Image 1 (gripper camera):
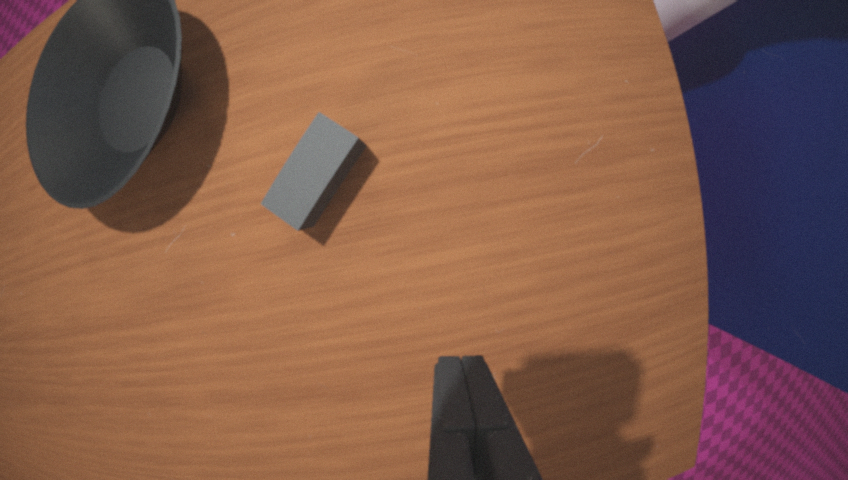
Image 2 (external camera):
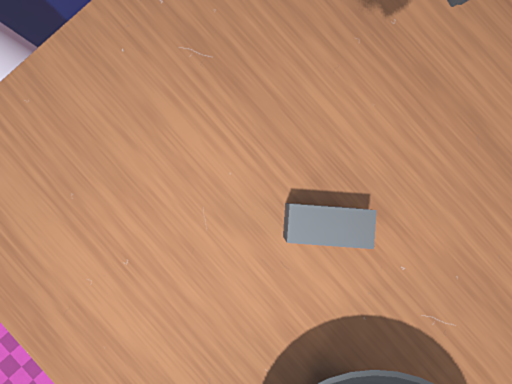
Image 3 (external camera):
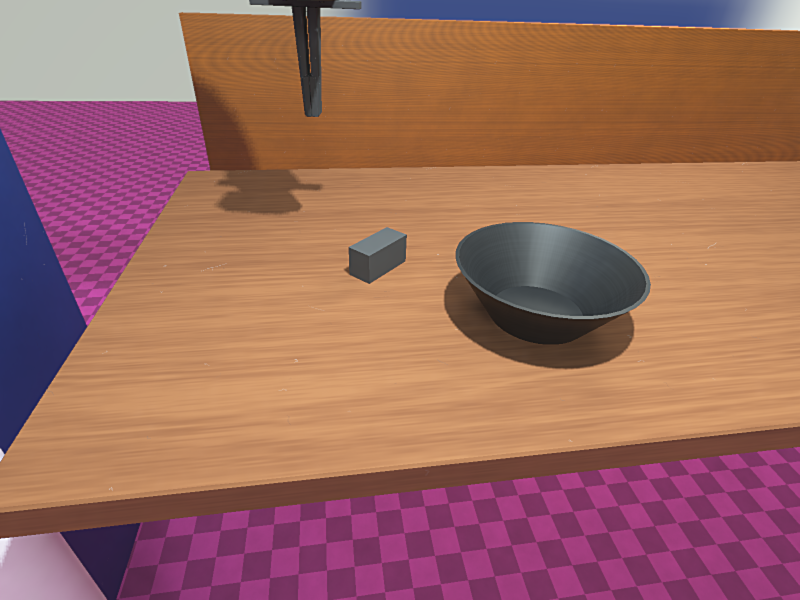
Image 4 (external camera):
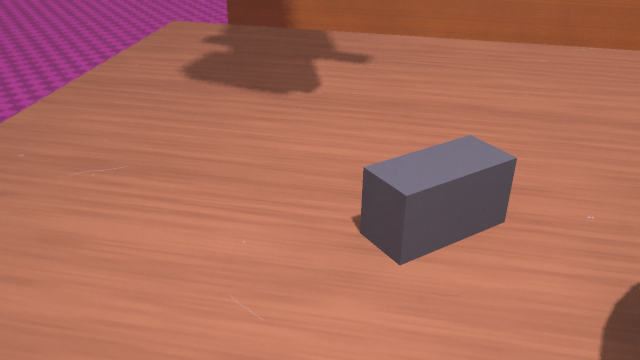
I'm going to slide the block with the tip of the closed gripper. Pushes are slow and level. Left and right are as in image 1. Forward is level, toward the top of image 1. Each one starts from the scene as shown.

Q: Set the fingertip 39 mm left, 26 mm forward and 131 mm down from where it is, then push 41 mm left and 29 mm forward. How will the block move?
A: It slides, and turns clockwise by about 30° (seen from above).

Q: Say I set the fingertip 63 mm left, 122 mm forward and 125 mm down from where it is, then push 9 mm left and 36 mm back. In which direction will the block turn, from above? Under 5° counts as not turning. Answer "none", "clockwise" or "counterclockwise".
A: none

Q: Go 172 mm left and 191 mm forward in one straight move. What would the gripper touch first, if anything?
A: Nothing

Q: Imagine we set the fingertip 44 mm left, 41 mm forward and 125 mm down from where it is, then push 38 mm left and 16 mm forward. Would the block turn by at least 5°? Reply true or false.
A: true

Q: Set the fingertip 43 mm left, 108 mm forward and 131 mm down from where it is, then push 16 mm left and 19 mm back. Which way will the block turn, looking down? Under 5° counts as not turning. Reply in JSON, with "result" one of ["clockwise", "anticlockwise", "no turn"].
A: {"result": "no turn"}

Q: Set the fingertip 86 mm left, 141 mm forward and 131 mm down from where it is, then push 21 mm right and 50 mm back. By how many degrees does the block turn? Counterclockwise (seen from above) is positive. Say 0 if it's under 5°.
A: -21

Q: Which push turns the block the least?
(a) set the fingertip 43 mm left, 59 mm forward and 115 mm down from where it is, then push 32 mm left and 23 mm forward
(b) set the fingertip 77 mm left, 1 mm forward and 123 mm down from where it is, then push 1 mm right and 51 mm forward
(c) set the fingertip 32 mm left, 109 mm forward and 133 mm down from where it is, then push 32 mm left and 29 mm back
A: (c)

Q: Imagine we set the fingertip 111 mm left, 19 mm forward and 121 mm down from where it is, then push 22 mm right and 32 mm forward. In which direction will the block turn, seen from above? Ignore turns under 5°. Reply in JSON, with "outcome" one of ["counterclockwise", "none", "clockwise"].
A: {"outcome": "none"}

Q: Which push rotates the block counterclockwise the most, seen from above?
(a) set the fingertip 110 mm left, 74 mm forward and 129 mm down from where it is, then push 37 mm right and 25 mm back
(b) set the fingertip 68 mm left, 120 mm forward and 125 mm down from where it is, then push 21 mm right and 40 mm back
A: (a)
